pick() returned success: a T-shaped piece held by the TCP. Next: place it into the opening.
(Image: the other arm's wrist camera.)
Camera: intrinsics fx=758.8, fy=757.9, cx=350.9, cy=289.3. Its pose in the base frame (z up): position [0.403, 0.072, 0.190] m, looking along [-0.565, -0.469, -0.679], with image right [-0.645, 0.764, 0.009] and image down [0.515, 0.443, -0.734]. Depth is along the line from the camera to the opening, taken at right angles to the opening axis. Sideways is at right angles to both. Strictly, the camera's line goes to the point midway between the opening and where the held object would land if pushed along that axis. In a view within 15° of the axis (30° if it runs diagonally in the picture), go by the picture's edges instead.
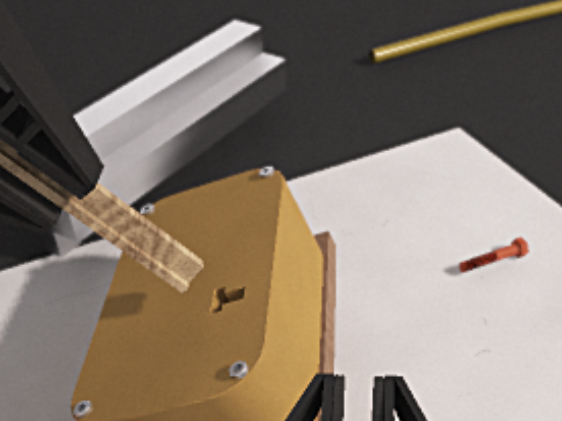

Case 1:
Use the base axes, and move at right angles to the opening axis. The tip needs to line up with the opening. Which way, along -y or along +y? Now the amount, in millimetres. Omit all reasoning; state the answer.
+y, 8.4 mm
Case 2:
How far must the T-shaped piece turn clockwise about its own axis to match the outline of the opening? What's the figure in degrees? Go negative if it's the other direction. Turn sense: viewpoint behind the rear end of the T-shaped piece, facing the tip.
17
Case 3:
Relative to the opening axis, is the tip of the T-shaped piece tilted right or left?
right
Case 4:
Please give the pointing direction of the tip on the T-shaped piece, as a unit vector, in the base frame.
[-0.44, 0.50, -0.75]
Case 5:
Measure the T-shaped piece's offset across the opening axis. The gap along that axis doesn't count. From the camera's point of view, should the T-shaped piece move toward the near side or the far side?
Toward the near side.
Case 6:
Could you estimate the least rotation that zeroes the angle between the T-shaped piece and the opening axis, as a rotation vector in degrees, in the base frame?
[-16, -14, 0]
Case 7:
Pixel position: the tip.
(193, 275)
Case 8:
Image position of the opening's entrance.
(228, 297)
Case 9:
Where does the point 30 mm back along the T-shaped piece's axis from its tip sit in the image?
(90, 200)
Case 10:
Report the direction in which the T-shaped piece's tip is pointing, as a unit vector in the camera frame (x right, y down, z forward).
[0.66, 0.55, 0.52]
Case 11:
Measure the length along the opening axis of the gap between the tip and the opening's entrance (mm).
5.5 mm
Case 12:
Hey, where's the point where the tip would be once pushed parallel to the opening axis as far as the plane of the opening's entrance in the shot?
(203, 290)
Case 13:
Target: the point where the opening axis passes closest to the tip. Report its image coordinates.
(217, 281)
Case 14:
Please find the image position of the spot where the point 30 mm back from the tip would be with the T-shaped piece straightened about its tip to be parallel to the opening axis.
(127, 178)
